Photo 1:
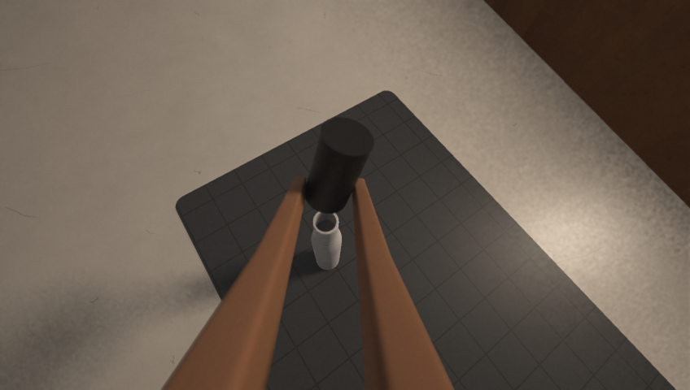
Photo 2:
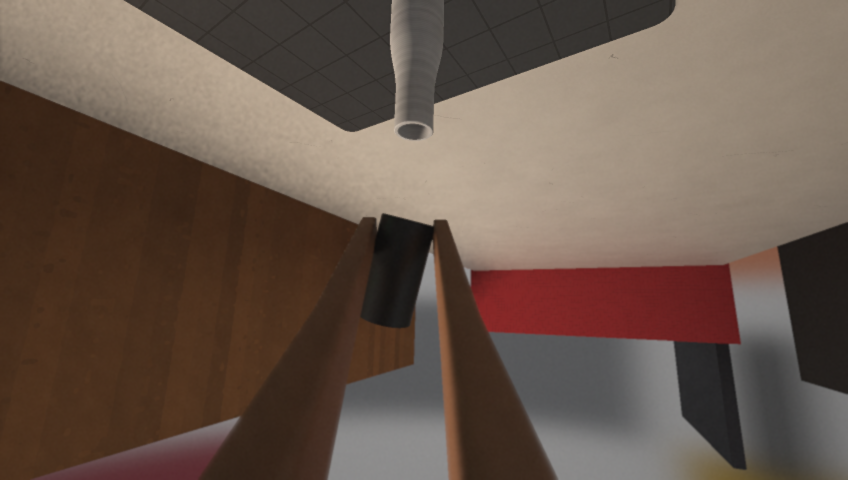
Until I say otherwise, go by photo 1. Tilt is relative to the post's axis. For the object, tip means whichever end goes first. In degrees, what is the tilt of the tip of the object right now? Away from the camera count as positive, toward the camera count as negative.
-13°
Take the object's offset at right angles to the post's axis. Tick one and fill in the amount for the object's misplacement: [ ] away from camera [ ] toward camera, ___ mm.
Away from camera, 1.1 mm
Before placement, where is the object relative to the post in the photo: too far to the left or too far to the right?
It's too far to the right.
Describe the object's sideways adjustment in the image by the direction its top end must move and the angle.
Left, 14°
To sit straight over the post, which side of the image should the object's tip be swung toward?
Right
